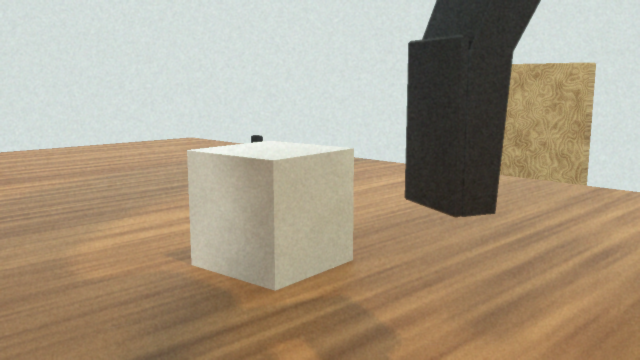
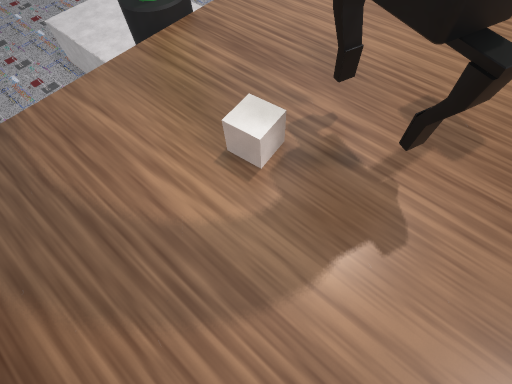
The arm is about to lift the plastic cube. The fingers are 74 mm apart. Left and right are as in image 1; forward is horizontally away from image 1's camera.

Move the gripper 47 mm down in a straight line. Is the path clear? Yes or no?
No
